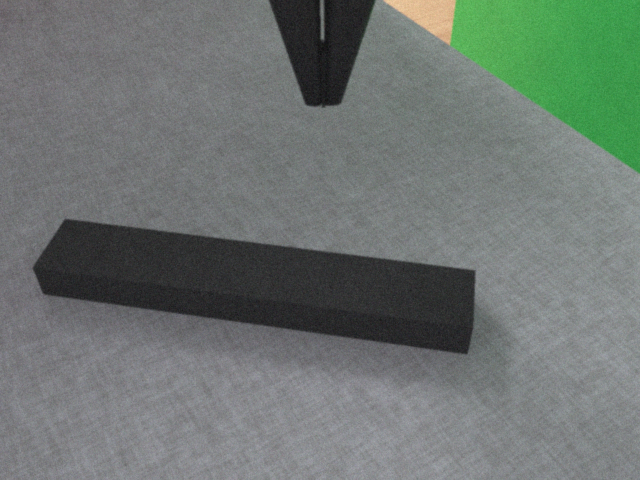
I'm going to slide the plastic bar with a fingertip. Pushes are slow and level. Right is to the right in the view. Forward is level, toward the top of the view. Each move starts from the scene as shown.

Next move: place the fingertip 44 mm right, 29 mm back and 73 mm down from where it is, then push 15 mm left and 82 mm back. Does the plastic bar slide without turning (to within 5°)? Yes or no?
No

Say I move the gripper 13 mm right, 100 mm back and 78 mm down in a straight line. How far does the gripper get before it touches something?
About 94 mm

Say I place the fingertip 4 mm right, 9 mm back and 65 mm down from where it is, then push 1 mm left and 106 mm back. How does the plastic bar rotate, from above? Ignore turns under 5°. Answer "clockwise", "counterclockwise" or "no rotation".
clockwise

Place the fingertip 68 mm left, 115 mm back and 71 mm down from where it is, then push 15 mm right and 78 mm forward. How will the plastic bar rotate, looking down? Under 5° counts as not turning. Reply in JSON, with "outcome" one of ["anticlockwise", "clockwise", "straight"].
{"outcome": "clockwise"}

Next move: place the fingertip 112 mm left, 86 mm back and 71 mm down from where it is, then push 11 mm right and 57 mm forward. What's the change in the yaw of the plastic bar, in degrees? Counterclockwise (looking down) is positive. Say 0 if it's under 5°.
-21

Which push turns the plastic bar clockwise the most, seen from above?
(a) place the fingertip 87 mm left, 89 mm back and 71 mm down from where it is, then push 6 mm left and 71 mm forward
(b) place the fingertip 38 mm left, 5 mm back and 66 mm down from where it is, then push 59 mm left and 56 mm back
(a)

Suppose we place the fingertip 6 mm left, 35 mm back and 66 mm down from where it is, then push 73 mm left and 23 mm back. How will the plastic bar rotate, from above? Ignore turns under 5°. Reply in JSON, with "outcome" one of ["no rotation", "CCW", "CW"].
{"outcome": "CCW"}

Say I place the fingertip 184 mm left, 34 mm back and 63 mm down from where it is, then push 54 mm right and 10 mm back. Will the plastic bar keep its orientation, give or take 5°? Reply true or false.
true

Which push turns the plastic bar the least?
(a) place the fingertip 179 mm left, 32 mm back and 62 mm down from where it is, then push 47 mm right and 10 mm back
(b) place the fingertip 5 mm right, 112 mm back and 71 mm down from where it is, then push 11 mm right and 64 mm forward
(a)

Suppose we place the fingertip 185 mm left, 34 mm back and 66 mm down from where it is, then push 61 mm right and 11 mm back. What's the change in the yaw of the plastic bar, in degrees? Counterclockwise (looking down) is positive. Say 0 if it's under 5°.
0

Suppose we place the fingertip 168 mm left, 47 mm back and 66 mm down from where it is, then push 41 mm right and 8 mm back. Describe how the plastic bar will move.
It slides along with almost no turn.
